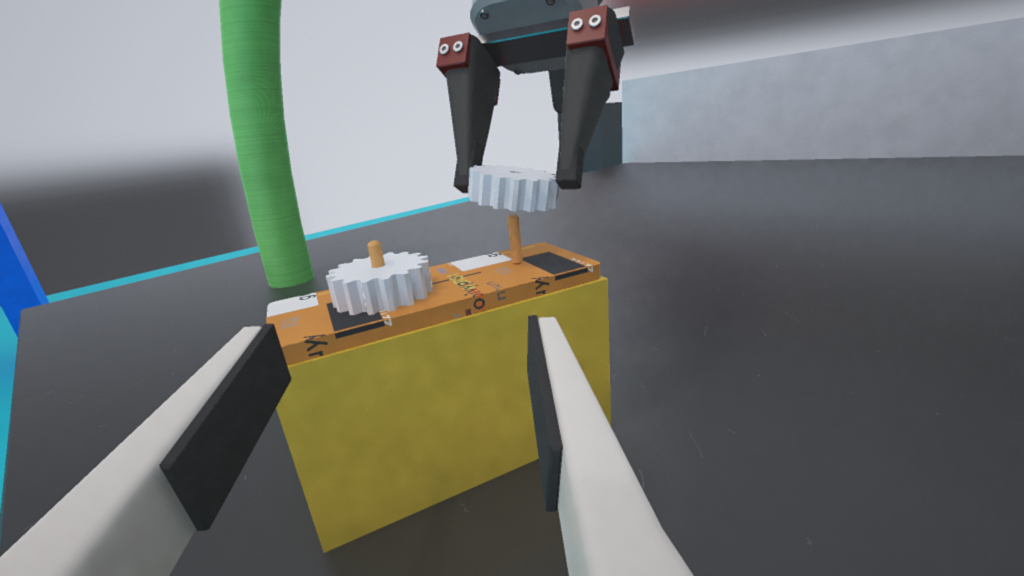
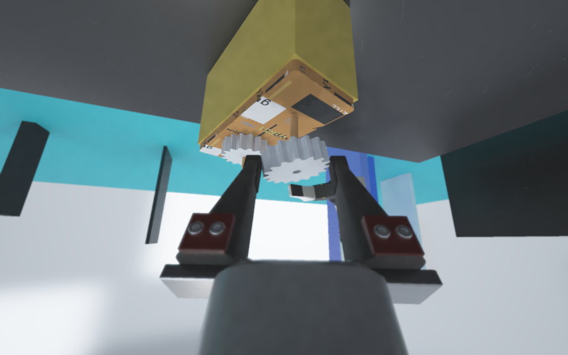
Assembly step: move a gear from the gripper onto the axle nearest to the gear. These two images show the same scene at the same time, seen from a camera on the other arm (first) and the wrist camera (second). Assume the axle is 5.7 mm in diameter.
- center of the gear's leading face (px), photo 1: (512, 201)
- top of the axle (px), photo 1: (512, 214)
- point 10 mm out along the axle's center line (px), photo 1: (510, 194)
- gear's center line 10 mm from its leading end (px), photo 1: (514, 180)
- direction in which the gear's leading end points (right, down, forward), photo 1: [-0.10, 0.92, 0.39]
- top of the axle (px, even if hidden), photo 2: (294, 146)
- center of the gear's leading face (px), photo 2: (292, 152)
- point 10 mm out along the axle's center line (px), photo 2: (294, 159)
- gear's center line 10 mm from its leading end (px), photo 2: (295, 166)
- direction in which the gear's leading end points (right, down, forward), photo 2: [-0.17, -0.93, 0.31]
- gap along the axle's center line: 6 mm
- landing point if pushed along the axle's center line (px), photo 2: (293, 143)
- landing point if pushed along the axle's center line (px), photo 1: (513, 213)

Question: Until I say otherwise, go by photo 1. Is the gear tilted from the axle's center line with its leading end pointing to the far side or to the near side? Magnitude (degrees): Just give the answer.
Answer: 3 degrees to the far side

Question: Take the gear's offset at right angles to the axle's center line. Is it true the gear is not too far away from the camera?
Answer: No

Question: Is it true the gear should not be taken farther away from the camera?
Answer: Yes

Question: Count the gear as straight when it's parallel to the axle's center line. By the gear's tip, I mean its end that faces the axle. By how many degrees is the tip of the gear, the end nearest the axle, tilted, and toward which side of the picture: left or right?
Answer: 11° to the left

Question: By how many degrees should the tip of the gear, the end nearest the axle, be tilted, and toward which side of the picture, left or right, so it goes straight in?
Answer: 11° to the right

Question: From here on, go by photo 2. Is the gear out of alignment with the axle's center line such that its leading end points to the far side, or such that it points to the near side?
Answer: far side

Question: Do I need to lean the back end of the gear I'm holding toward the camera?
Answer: No.
